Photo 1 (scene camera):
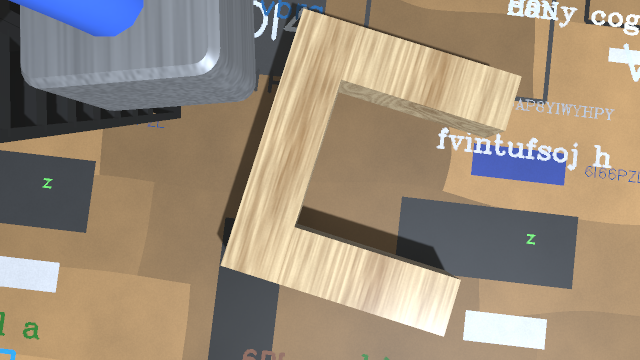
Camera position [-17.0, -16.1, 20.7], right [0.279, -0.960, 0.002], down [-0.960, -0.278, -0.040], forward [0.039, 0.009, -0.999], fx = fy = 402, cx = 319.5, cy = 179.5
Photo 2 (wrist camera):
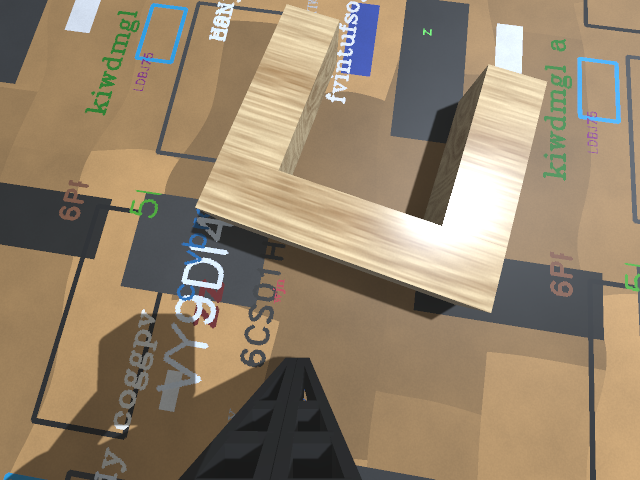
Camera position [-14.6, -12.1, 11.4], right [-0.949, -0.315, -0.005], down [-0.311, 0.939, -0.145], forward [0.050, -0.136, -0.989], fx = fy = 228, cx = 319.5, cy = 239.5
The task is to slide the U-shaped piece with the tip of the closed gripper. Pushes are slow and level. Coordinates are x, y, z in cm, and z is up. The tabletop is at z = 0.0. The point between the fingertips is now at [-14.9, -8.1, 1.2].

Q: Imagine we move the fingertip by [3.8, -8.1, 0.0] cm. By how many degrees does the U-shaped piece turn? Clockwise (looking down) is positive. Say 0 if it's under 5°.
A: 23

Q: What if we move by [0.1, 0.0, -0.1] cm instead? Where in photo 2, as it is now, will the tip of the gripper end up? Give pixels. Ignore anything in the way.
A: [295, 364]

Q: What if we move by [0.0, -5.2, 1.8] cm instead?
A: [338, 243]
